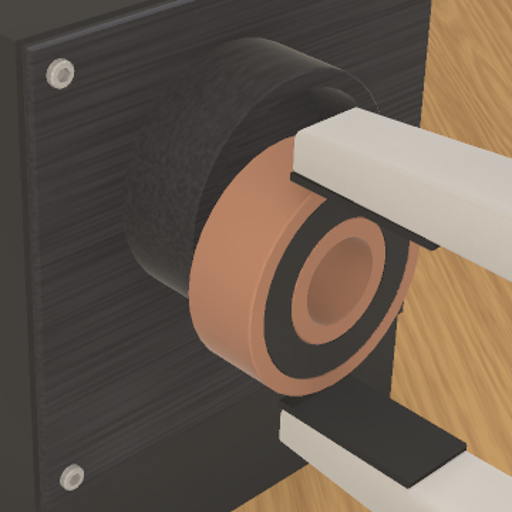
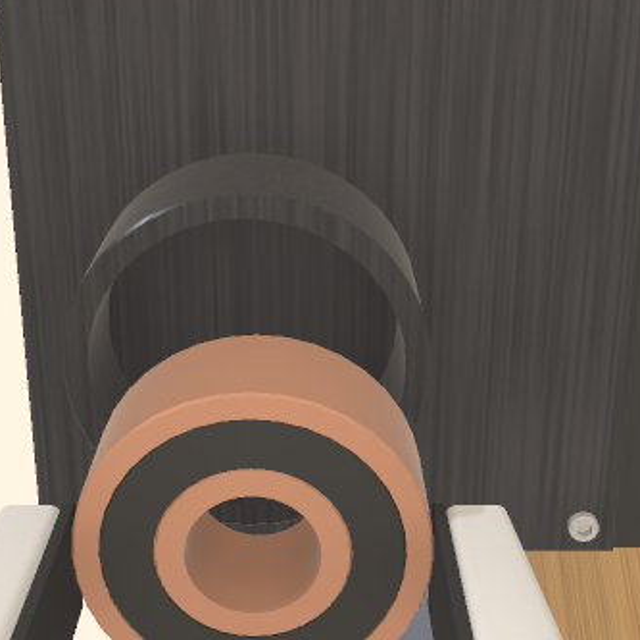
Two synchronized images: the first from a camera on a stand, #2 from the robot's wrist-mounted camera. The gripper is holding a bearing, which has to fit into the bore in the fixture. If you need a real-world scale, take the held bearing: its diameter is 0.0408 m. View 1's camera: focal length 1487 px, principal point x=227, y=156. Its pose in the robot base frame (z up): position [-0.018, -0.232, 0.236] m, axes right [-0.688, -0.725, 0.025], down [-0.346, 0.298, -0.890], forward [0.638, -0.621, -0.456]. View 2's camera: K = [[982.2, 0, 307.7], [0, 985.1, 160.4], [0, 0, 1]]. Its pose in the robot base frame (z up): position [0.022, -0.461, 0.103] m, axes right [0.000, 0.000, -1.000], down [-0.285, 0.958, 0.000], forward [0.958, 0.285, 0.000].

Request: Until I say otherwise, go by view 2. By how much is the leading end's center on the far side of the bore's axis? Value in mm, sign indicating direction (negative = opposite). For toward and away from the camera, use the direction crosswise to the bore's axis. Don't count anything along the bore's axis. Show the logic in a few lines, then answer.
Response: View 2: leading end at x=258, y=482, bore at x=246, y=368
View 1: leading end at x=279, y=248, bore at x=293, y=199
Let g be the gap along the axis, d the offset away from view 2's camera, and s the offset to the right in view 2
s ≈ 3.0 mm
In view 2 it looks 13.7 mm out along the axis: 0.48 g + 0.88 d - 0.02 s = 13.7
In view 1 it looks 1.6 mm out along the axis: 0.8 g - 0.51 d + 0.3 s = 1.6
Solving: g = 8.0 mm, d = 11.2 mm
=> 11.2

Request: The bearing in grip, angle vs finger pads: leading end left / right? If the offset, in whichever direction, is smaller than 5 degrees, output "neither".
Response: neither
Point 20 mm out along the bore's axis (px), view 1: x=380, y=243
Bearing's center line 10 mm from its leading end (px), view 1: x=323, y=272
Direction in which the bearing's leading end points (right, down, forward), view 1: [-0.69, -0.35, 0.64]
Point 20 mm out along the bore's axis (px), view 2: x=235, y=457
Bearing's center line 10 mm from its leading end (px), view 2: x=254, y=534
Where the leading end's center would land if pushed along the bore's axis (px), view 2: x=261, y=446
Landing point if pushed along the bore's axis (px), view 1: x=245, y=230
